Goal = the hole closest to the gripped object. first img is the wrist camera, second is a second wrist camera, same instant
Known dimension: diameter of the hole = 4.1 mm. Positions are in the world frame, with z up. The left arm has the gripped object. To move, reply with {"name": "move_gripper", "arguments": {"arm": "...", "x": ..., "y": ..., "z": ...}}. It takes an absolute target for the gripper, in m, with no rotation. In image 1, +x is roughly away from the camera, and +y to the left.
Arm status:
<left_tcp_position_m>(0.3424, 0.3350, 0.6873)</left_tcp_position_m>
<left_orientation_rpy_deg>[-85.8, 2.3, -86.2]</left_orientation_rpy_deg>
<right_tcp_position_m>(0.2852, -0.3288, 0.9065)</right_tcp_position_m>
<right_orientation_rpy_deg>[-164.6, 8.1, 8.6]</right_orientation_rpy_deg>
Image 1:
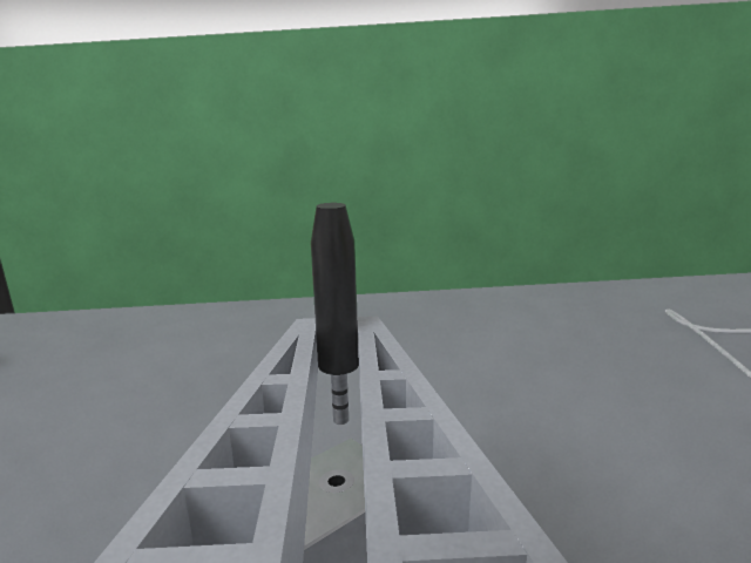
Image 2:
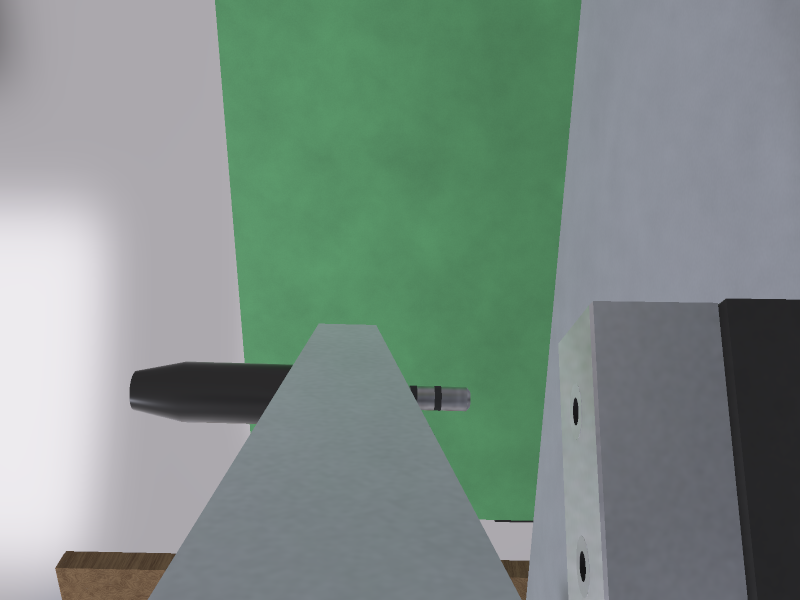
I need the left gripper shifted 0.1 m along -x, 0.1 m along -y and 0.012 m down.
{"name": "move_gripper", "arguments": {"arm": "left", "x": 0.2424, "y": 0.2350, "z": 0.6753}}
